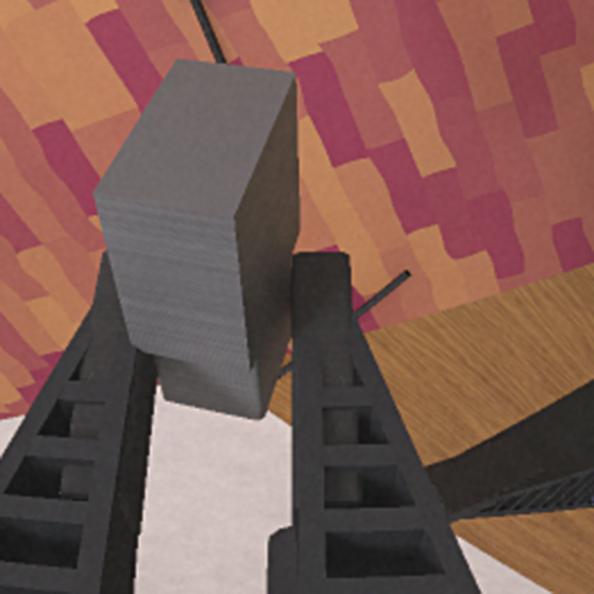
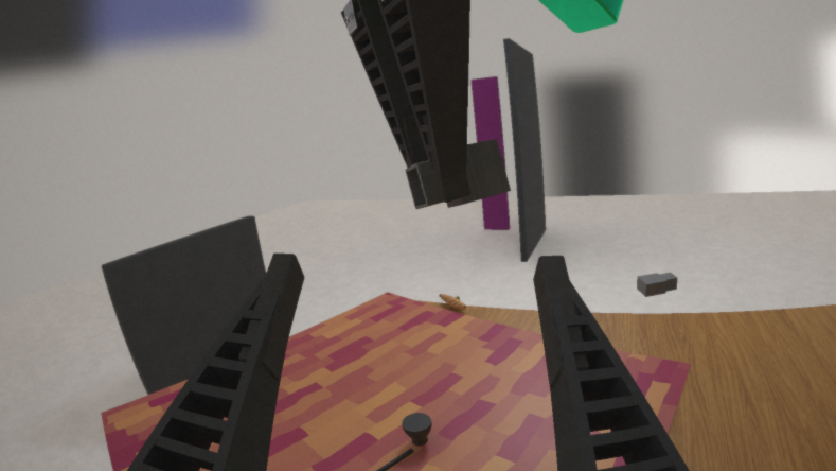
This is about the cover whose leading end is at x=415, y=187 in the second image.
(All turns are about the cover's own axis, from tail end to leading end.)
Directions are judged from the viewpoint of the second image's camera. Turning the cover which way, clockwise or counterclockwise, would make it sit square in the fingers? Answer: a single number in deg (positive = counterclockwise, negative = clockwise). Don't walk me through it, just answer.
-13.9
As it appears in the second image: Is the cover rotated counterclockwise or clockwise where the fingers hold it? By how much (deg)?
13.9 deg counterclockwise
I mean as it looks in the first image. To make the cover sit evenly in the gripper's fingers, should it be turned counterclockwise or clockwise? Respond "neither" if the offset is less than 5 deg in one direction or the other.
counterclockwise
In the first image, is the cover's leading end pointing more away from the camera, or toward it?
away
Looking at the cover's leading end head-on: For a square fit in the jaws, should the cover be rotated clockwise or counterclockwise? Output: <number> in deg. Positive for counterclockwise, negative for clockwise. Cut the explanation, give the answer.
-13.9
